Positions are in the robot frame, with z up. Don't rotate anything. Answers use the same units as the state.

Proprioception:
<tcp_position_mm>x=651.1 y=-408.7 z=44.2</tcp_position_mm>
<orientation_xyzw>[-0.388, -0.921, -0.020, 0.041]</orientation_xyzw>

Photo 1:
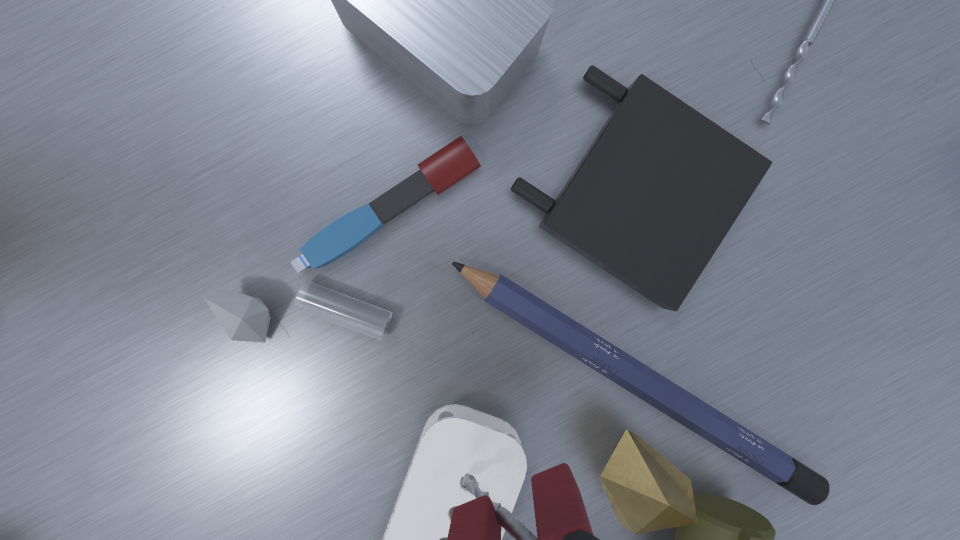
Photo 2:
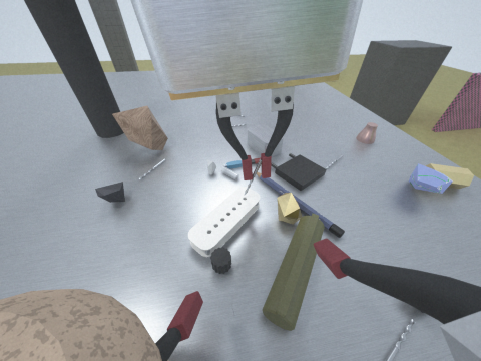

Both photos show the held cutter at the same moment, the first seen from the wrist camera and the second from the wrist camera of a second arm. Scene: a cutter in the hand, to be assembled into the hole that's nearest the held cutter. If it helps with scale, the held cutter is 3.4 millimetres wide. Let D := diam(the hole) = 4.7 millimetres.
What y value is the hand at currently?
-408.7
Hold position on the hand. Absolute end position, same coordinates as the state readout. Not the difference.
x=651.1 y=-408.7 z=44.2
